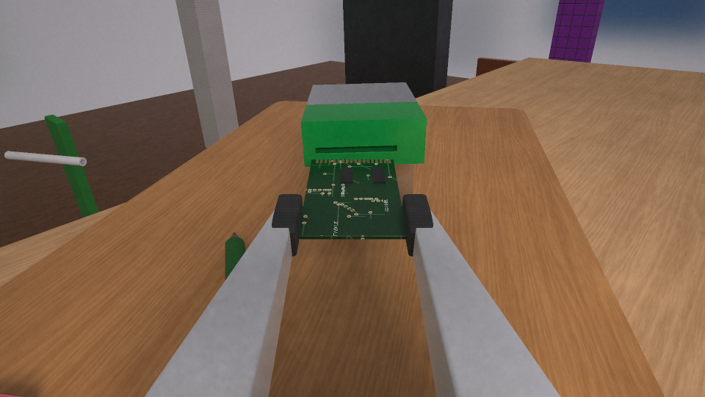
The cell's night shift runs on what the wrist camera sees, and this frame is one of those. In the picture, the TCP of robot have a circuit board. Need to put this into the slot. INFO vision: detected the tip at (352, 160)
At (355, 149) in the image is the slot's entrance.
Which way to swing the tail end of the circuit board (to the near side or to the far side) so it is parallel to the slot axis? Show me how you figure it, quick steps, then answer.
If it were straight, the circuit board would be seen about 22° from end-on
It's seen about 27° from end-on
Its tail end leans 27 - 22 = 5° to the far side, so its tip points to the near side
=> near side
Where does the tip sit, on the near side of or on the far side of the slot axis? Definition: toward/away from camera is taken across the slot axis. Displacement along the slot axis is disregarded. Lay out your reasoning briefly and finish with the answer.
Tip at (352, 160), slot at (355, 149)
Gap along the axis ≈ 8.8 mm
Pushed straight in, it lands at (352, 153)
Its miss has a component of 3.8 px to the far side
Scale that way ≈ 1.9 px/mm
Offset = 3.8 / 1.9 = 2.0 mm
=> far side
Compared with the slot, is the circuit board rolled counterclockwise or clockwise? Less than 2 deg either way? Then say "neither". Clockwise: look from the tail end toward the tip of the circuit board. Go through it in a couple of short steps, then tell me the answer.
Across its tip, its midline runs from (311, 160) to (393, 160)
Matched to the slot, that would run from (312, 161) to (393, 159)
So it's rolled about 1° clockwise
=> neither
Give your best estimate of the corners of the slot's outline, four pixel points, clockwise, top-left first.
(315, 148), (396, 145), (396, 151), (315, 153)
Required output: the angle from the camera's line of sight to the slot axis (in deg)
21
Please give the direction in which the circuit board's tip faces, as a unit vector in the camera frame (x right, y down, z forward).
[0.00, -0.54, 0.84]
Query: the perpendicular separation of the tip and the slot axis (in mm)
2.8
